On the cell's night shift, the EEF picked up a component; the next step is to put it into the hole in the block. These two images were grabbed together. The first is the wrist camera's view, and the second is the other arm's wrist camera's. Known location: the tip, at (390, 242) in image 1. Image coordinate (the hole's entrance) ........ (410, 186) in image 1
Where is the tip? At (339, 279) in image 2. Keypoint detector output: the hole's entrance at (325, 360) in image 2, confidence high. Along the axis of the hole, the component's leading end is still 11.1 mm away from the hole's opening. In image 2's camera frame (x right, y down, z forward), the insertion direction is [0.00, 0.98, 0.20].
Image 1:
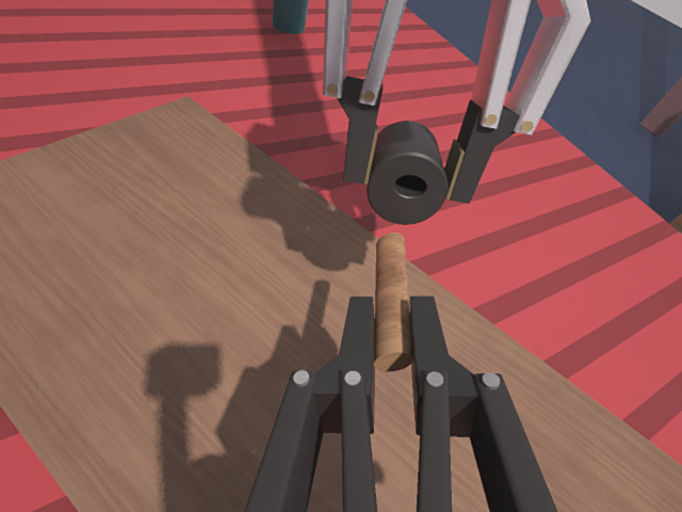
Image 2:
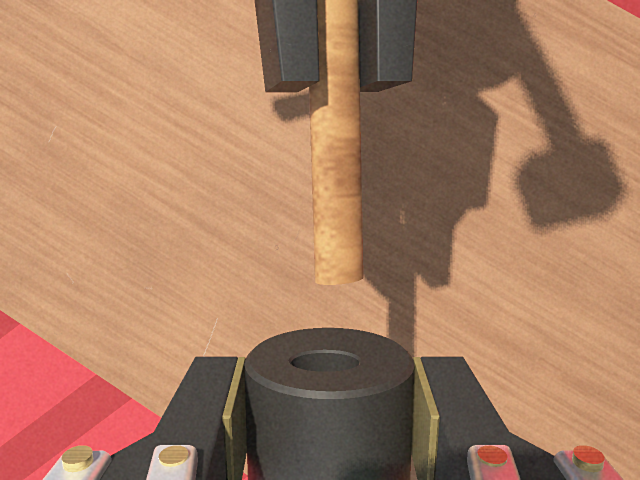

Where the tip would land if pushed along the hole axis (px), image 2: (339, 321)
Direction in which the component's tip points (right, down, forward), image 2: [0.03, 0.99, 0.14]

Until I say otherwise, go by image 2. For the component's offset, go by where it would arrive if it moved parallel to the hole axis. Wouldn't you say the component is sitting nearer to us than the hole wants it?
No

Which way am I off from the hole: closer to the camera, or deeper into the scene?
Deeper into the scene.

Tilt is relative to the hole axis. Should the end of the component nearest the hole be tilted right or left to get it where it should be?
left

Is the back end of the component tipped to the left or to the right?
left

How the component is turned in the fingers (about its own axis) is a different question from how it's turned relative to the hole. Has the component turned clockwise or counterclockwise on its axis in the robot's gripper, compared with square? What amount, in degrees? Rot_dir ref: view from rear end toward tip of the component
Counterclockwise, 28°
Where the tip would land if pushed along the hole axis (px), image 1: (390, 229)

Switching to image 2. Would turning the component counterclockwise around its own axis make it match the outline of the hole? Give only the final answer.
No

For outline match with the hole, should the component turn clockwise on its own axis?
Yes
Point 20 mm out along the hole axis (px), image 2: (325, 268)
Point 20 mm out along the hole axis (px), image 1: (412, 208)
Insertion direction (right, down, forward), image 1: [0.10, -0.59, 0.80]

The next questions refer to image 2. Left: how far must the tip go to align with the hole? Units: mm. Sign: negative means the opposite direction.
3.2

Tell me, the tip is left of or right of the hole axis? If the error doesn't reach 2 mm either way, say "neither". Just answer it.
Right

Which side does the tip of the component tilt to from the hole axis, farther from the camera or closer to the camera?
Closer

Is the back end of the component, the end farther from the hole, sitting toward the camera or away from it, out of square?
Away from it
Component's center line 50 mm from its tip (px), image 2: (334, 71)
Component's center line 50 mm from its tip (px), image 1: (392, 325)

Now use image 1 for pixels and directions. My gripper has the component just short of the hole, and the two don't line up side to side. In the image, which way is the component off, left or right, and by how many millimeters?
Left, 10.1 mm

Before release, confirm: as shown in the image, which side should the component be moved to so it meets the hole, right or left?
Right

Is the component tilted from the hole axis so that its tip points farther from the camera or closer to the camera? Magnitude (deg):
Closer, 4°

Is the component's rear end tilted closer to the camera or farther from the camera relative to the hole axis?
Farther
